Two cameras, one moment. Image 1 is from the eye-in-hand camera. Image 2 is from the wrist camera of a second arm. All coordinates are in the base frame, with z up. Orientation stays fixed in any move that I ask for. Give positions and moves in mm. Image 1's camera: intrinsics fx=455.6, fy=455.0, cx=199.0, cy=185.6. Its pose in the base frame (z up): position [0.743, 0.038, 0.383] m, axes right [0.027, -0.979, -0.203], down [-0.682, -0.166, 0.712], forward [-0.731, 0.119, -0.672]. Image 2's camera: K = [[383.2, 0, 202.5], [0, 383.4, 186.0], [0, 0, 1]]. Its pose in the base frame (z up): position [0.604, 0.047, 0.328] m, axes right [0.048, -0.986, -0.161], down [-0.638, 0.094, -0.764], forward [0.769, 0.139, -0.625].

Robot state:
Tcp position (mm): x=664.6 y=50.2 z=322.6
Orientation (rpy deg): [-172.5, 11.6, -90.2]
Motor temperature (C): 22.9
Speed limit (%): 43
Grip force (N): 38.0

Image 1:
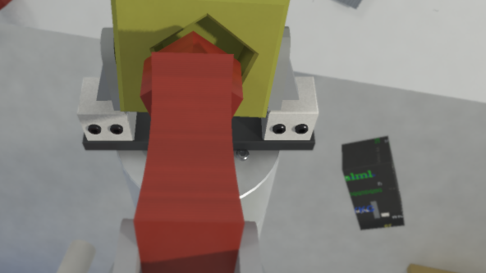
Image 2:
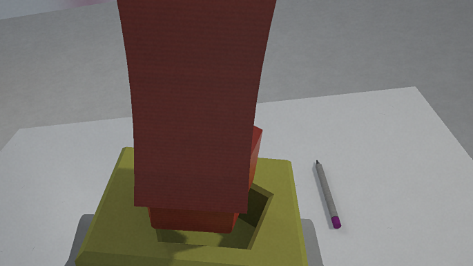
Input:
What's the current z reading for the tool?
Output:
322.6 mm
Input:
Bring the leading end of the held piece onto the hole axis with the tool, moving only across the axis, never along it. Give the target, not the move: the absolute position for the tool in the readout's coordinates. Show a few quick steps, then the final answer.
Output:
Now at x=664.6 y=50.2 z=322.6
Move by x=-0.1 y=-3.1 z=-0.7
x: 664.6 - 0.1 = 664.5
y: 50.2 - 3.1 = 47.1
z: 322.6 - 0.7 = 321.9
Final answer: x=664.5 y=47.1 z=321.9
